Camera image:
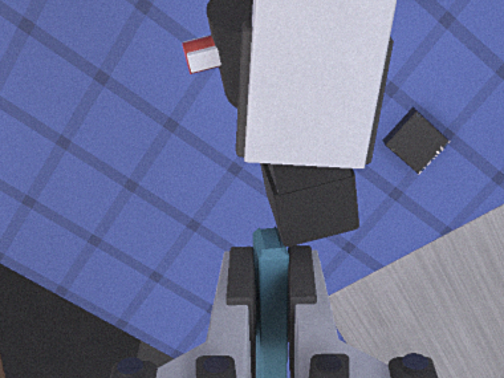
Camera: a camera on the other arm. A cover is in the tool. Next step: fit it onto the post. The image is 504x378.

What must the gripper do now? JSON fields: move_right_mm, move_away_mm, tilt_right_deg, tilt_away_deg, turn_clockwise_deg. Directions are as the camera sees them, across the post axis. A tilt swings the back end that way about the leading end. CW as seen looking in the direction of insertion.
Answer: {"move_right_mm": -9.1, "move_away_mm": -7.8, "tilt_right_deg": 9, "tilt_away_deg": 6, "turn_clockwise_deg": 2}
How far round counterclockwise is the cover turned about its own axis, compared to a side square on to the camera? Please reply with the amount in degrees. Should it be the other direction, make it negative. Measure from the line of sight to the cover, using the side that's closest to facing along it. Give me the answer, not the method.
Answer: 8.2
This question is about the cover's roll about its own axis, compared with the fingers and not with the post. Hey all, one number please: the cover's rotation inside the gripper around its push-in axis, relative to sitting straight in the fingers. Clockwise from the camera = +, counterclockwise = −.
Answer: -6.9°
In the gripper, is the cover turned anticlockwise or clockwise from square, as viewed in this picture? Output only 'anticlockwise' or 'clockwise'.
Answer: anticlockwise
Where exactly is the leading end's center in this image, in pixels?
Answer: (311, 210)
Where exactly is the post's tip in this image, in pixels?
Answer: (270, 238)
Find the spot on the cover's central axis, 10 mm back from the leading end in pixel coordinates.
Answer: (305, 173)
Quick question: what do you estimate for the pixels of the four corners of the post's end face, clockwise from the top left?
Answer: (256, 227), (277, 225), (284, 249), (262, 251)
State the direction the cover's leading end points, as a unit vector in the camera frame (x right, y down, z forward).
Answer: [0.17, 0.69, 0.71]
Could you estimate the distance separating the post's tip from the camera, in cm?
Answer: 15.0 cm
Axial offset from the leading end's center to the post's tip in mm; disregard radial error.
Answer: 2.5 mm
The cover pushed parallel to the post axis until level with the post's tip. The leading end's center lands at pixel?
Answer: (310, 220)
